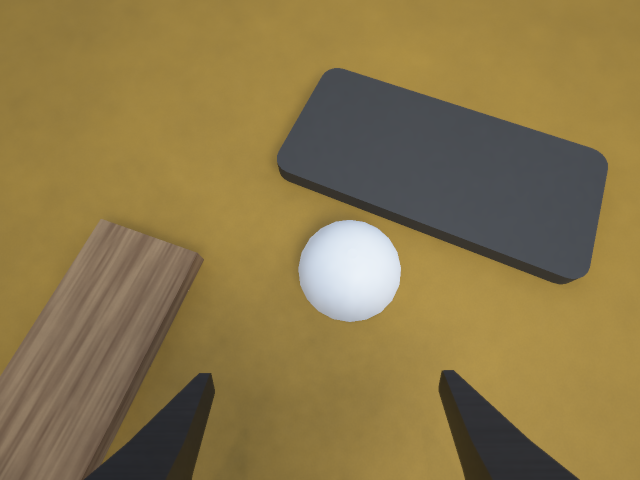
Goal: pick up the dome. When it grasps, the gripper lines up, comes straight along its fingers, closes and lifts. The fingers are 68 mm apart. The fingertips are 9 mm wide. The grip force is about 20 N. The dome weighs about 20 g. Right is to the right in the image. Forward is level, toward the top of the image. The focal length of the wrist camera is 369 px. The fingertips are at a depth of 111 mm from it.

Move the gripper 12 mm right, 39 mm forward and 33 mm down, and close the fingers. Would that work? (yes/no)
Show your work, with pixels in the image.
Open fingertips: [272, 283] and [433, 281]
Their height above the table: 25 mm
Way in: clear.
Between the pads: nothing. They close 2 mm short of it.
Answer: no
